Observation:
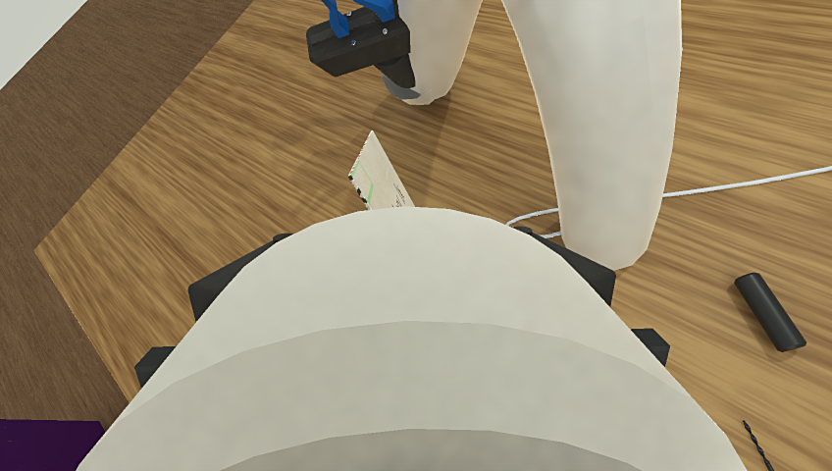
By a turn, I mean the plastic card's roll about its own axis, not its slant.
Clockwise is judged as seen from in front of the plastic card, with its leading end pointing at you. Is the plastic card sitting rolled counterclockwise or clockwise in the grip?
clockwise
